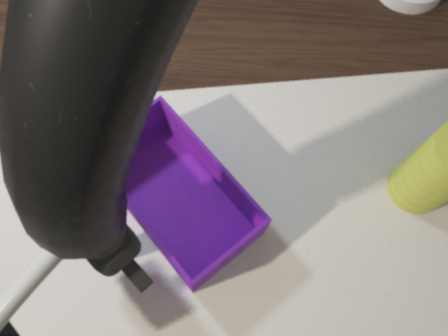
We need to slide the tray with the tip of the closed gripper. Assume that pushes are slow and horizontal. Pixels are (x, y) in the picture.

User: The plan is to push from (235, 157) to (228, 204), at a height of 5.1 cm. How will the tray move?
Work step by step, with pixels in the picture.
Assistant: In the picture, it goes mostly down.
The center of mass is at (176, 195). Projected to the push's height, it's at (175, 185).
The push's line passes right of the center of mass.
Pushing down, right of the center of mass, turns it clockwise.
Answer: It slides, and turns clockwise by about 20° (seen from above).
